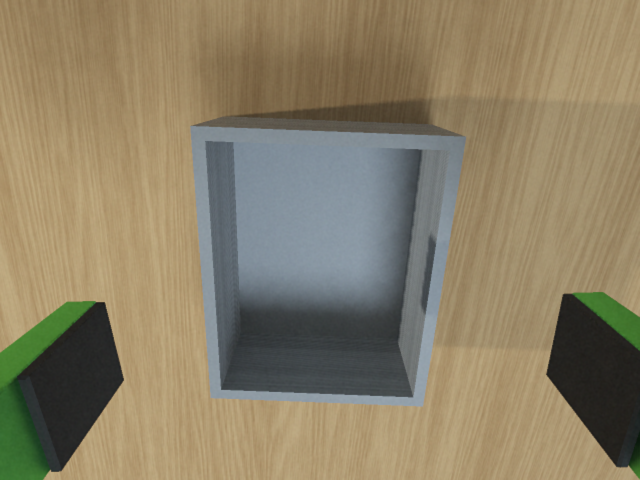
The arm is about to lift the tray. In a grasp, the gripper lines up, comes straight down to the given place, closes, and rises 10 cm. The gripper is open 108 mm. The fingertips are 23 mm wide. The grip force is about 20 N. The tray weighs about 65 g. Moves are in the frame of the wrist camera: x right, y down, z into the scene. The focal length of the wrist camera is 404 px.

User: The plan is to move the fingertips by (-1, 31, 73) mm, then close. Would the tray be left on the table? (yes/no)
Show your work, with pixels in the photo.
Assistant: Open fingertips: (199, 371) and (452, 368)
Their height above the table: 16 mm
Way in: clear.
The fingers overlap it by 24 mm from their tips.
Width at the pads: 78 mm
Once gripped, the pads press on it head-on.
Weight: about 65 g
Center of mass: (322, 254), 46 mm horizontally from the middle of where it's gripped
The pads can hold that.
Answer: no
